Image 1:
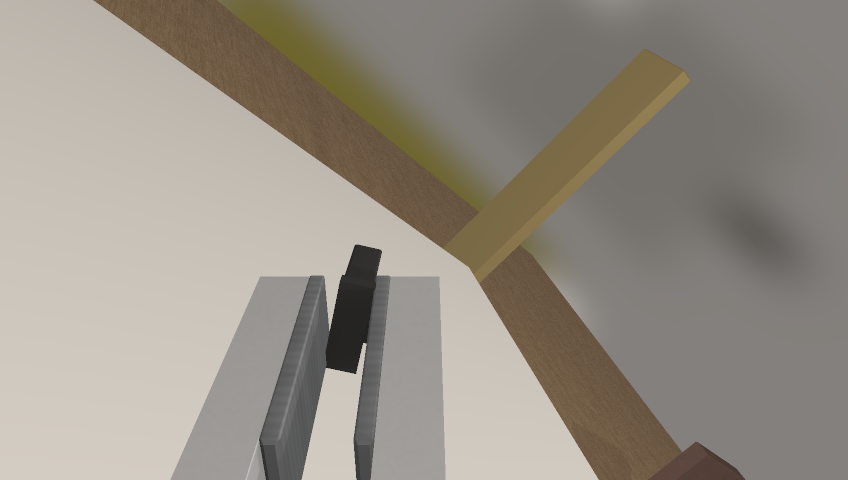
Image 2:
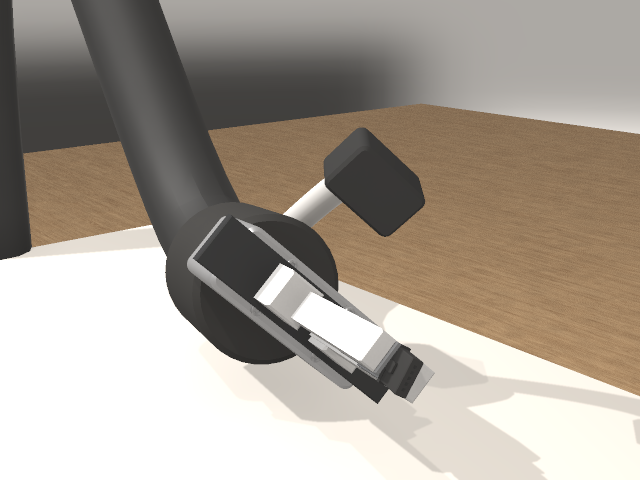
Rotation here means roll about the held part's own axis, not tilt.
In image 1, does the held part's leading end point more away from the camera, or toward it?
away
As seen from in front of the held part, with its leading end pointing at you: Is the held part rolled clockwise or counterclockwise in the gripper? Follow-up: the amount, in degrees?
counterclockwise, 13 degrees
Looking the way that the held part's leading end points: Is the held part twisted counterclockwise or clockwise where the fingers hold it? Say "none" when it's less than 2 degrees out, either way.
clockwise
